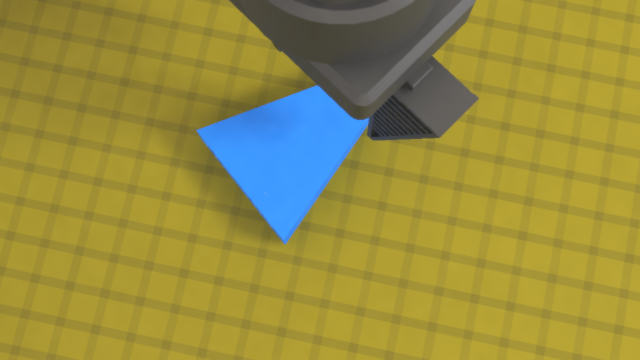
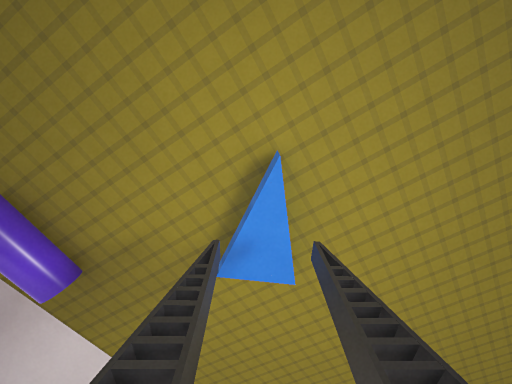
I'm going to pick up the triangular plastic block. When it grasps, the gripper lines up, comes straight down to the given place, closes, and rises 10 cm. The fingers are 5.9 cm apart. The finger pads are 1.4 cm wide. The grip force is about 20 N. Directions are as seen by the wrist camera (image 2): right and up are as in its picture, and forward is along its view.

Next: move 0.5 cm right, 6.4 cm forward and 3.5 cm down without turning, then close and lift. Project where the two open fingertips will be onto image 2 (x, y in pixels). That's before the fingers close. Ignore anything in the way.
(237, 267) and (298, 268)

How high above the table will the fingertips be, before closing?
1.1 cm

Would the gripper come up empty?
Yes.
